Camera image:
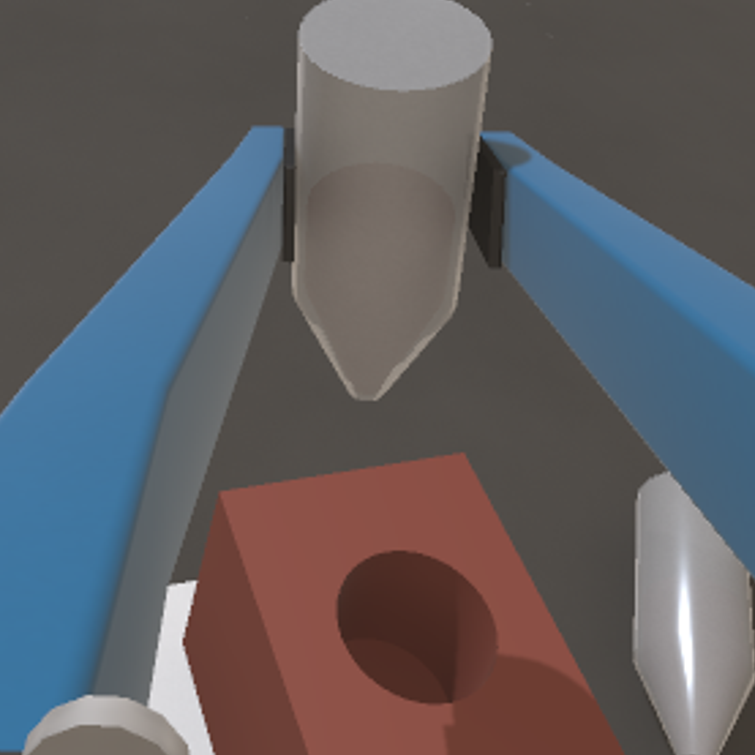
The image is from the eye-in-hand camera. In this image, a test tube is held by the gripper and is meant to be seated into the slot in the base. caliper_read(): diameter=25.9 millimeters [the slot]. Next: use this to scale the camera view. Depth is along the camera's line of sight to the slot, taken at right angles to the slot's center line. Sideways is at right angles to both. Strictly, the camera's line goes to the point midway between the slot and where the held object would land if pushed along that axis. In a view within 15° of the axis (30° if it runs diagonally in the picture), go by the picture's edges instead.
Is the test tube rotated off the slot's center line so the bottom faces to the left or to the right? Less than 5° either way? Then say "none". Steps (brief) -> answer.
Bottom at [366, 386]
50 mm back along its center line: [388, 106]
If it were straight, that would be at [456, 113]
The difference has a component of 64.6 px to the left
At about 8.31 px/mm, that's 64.6 / 8.31 = 7.8 mm
Its top leans asin(7.8 / 50) = 9° that way, so its bottom points to the right
Answer: right
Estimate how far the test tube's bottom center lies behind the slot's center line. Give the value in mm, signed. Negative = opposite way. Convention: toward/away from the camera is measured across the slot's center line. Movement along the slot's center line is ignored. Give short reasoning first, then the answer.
Bottom at [366, 386], slot at [417, 623]
Gap along the axis ≈ 40.0 mm
Pushed straight in, it lands at [312, 547]
Its miss has a component of 23.9 px away from the viewer
Scale that way ≈ 5.28 px/mm
Offset = 23.9 / 5.28 = 4.5 mm
Answer: 4.5
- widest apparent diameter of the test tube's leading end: 39 px
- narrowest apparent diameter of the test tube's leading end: 29 px
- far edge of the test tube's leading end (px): [371, 373]
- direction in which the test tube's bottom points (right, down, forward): [0.02, 0.81, 0.58]
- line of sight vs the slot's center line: 35°
